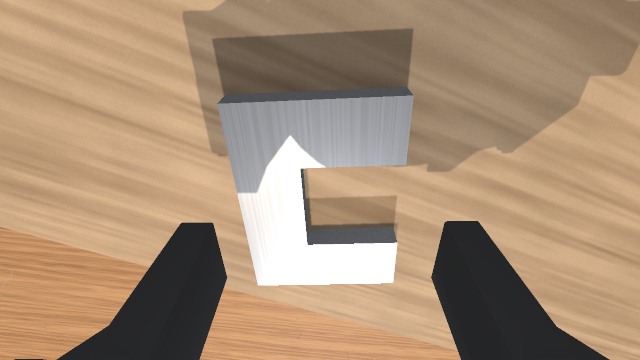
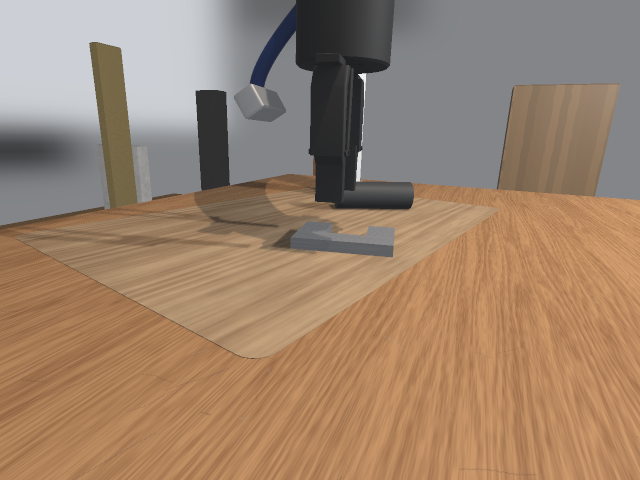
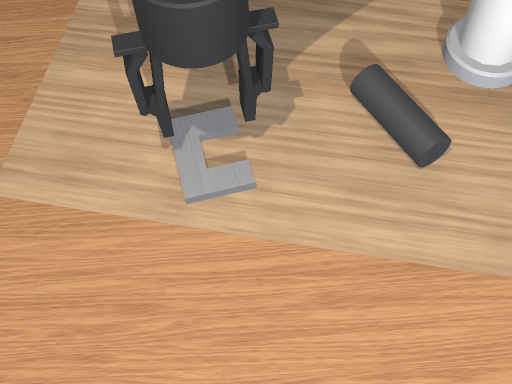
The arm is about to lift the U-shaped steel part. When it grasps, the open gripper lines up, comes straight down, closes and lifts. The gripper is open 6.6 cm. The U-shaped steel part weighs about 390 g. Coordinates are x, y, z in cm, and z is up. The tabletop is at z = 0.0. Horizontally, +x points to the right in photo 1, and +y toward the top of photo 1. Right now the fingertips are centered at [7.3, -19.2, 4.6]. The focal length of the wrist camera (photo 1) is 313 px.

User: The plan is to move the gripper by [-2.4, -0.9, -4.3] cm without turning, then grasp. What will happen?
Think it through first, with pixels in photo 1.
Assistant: Open fingertips: [199, 196] and [348, 195]
Their height above the table: 0.3 cm
Way in: clear.
The fingers overlap it by 0.8 cm from their tips.
Width at the pads: 2.6 cm
Once gripped, the pads press on it head-on.
Weight: about 390 g
Center of mass: [310, 202], 1.6 cm horizontally from the middle of where it's gripped
The pads can hold that.
Answer: It's held firmly, and lifts cleanly.

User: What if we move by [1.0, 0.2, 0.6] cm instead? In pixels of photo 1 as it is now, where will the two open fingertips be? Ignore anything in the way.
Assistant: [247, 260] and [479, 260]

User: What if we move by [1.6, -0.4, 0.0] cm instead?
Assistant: [272, 263] and [485, 262]

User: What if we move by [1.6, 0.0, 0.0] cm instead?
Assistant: [271, 253] and [489, 252]

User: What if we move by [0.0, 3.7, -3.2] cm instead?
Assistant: [229, 101] and [429, 99]

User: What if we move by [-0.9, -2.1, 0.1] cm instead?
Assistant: [204, 298] and [399, 298]
